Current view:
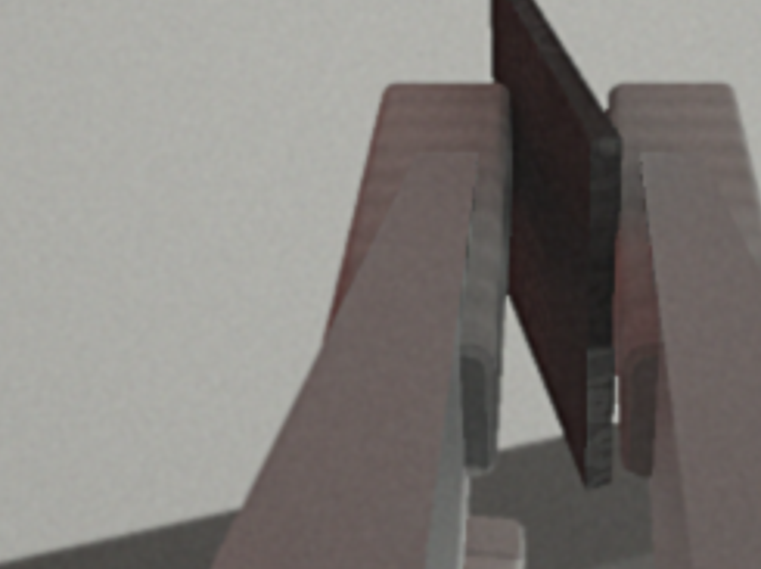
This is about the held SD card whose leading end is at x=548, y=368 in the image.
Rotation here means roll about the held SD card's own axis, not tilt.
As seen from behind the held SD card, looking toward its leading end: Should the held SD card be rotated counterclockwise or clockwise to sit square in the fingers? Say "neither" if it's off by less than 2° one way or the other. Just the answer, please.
clockwise

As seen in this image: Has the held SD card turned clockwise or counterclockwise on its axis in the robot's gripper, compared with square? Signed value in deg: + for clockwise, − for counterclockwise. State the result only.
-18

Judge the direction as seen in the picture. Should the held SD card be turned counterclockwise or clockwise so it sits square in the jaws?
clockwise

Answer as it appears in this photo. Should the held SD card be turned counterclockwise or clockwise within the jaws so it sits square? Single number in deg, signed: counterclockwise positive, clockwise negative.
-18
